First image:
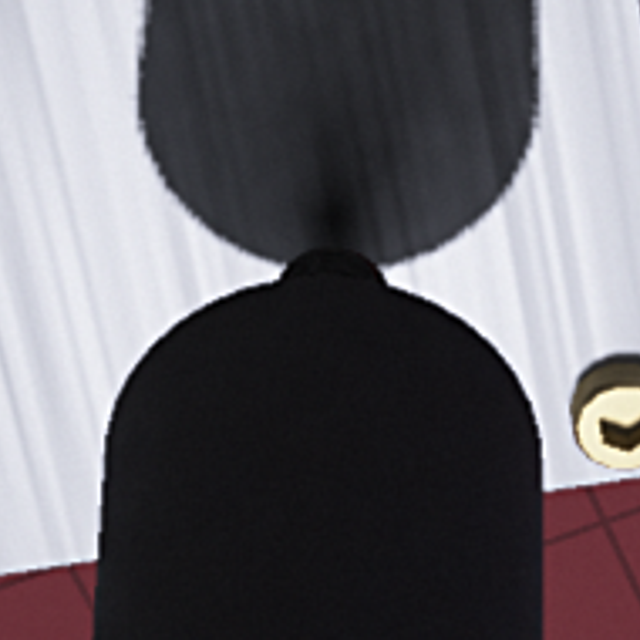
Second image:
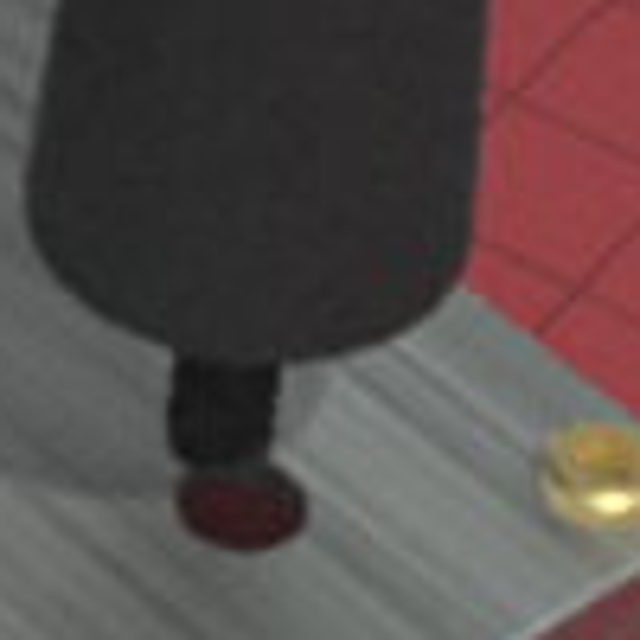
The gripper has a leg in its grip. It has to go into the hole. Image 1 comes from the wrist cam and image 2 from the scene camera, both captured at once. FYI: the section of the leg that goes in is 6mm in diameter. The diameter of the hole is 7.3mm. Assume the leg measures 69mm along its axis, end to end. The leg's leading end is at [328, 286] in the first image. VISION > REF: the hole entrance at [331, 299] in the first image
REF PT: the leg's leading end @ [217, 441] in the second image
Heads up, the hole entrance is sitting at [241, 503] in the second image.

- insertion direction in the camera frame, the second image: [-0.01, 0.73, 0.68]
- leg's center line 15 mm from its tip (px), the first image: [324, 440]
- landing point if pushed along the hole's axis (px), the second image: [213, 474]
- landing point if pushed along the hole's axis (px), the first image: [329, 263]
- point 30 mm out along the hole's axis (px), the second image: [295, 91]
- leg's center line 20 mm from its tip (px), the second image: [252, 170]
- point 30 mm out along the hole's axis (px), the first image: [322, 639]
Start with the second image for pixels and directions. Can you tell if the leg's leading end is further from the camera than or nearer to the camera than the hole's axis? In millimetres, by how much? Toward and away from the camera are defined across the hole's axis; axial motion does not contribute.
1.9 mm further
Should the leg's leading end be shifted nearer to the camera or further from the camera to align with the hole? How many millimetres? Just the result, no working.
1.9 mm nearer
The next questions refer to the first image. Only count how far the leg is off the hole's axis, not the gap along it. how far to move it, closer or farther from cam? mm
farther, 2.5 mm
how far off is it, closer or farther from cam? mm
closer, 2.5 mm
